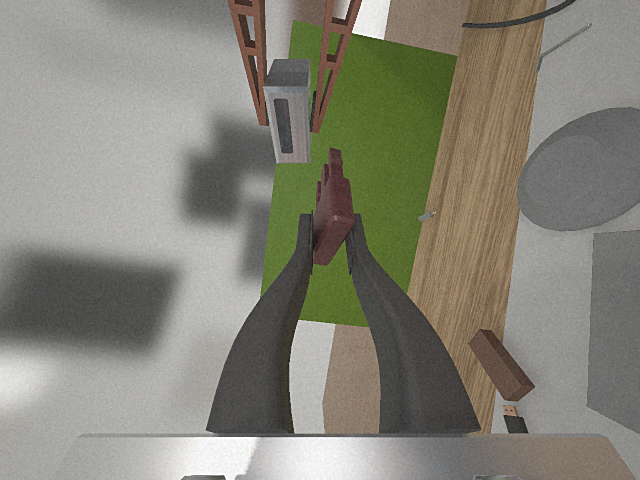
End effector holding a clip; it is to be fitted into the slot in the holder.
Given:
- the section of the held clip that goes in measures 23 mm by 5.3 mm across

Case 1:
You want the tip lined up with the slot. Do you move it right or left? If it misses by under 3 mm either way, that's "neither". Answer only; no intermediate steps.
Left

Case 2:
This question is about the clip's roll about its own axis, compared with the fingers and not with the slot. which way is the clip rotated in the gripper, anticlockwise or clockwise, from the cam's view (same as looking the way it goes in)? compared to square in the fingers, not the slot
clockwise

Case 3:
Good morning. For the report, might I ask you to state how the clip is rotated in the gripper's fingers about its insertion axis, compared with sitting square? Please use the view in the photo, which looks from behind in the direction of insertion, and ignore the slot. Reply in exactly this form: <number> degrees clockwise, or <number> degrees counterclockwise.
18 degrees clockwise

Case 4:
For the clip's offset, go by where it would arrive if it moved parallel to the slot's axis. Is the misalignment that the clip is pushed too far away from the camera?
Yes

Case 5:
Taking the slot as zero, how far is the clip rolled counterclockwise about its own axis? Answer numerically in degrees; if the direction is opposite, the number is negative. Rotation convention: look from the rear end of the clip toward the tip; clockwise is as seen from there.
-18

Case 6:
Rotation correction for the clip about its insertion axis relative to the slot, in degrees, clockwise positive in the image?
-18

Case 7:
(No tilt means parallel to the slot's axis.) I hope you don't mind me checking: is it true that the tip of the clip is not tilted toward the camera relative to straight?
Yes

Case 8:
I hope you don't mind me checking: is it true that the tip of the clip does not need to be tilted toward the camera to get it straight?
No

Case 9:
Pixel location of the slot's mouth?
x=284, y=128

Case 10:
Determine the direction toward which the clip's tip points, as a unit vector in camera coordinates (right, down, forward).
[0.01, -0.78, 0.63]

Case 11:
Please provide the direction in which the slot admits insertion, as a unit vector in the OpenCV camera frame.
[0.00, -0.80, 0.60]

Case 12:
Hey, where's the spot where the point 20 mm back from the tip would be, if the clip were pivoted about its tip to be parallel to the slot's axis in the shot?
x=329, y=197

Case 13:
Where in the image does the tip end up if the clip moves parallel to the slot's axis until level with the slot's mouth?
x=327, y=160
